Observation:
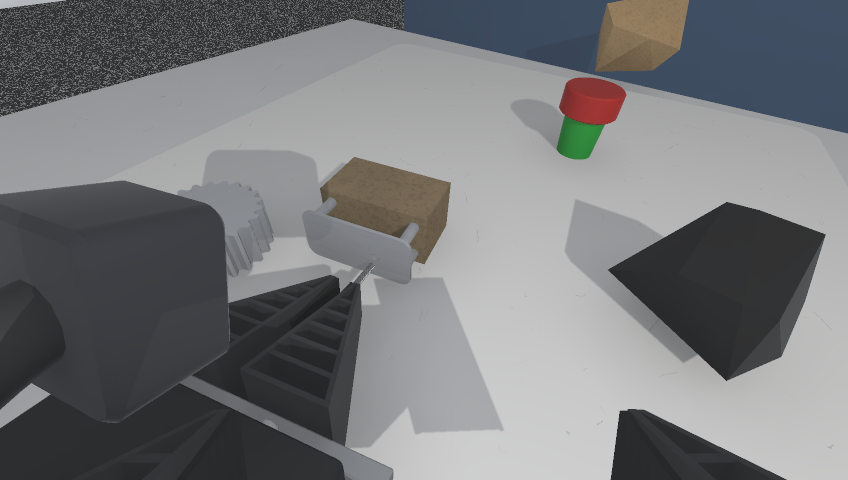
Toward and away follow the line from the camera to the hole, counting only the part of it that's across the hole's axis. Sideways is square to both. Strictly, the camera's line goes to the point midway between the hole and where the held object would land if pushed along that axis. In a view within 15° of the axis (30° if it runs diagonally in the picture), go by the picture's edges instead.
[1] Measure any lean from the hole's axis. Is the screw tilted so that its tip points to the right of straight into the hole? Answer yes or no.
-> yes

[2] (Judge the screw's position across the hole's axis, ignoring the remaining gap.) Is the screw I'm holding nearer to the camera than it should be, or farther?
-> It's farther than it should be.

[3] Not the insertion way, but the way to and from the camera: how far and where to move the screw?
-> 2.0 mm closer to the camera

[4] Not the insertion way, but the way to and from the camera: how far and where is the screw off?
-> 2.0 mm too far from the camera

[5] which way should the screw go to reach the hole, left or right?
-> left

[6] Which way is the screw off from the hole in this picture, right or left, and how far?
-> Right, 1.1 mm

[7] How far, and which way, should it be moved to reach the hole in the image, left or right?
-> 1.1 mm left
